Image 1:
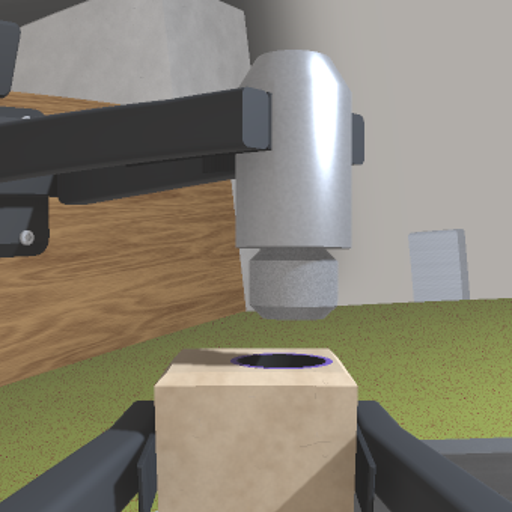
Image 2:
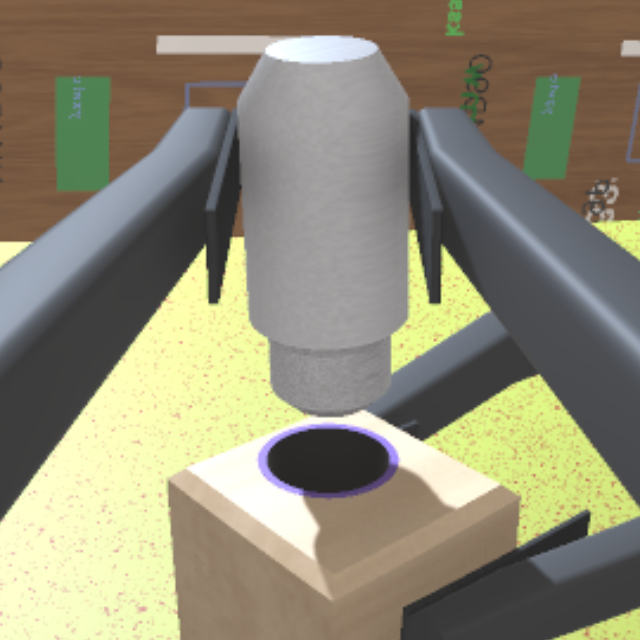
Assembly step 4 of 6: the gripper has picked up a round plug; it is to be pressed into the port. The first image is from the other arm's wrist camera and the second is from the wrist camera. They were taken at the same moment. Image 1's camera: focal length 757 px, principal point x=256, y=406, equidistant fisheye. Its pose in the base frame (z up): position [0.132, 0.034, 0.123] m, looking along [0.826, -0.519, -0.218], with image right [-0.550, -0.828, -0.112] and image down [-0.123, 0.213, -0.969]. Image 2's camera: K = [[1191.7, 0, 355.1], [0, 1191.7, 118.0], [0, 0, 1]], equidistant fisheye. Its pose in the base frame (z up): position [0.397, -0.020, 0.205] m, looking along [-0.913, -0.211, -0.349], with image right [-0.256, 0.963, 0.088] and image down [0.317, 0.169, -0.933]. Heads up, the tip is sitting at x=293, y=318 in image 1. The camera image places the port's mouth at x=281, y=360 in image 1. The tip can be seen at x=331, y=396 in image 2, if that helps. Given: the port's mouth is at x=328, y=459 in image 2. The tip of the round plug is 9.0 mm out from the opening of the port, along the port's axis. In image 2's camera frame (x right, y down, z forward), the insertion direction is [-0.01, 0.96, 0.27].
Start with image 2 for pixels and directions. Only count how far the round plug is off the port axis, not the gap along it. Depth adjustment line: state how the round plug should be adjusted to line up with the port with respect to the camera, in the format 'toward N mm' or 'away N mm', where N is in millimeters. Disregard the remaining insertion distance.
toward 3 mm
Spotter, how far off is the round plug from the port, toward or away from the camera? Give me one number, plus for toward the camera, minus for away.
-3 mm
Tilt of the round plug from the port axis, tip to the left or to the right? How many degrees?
Right, 2°
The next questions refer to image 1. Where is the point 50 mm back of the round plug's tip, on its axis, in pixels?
x=293, y=71
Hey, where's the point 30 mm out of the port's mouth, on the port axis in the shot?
x=282, y=213
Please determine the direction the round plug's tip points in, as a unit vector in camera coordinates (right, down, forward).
[0.00, 0.98, 0.18]
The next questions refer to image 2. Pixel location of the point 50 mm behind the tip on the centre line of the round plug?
x=321, y=66
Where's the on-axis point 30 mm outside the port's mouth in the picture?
x=328, y=275
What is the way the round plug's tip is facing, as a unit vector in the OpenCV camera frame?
[0.02, 0.96, 0.29]
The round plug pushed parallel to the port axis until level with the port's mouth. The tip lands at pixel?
x=331, y=447
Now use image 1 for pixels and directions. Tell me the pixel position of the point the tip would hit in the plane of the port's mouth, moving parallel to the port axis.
x=292, y=362
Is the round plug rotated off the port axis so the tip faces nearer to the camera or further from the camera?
Nearer
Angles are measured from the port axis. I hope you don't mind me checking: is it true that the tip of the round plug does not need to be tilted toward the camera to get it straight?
Yes
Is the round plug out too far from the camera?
No
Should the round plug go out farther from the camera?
Yes
